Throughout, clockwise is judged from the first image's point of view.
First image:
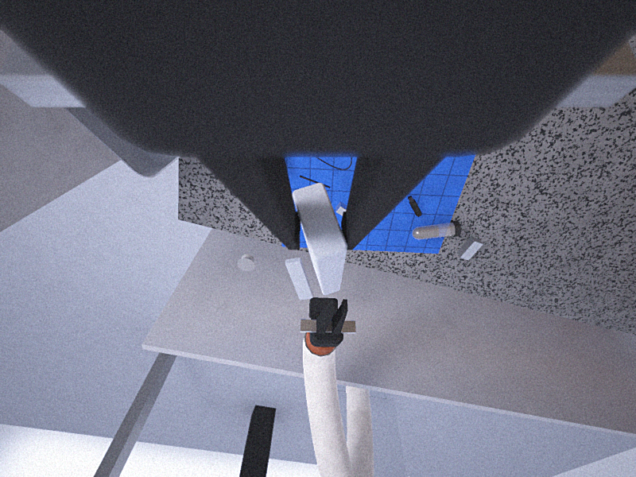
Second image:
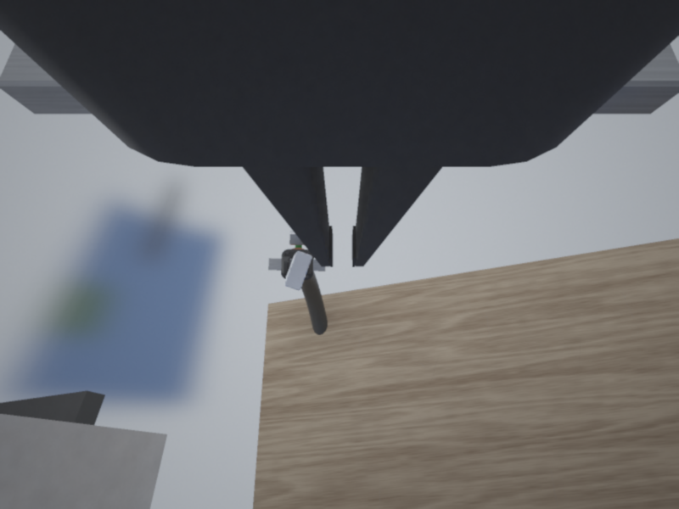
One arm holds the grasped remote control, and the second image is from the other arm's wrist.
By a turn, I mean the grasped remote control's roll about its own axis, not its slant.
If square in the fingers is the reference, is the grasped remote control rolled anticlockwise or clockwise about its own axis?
anticlockwise
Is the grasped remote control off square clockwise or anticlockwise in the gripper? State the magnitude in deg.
anticlockwise, 18.3°
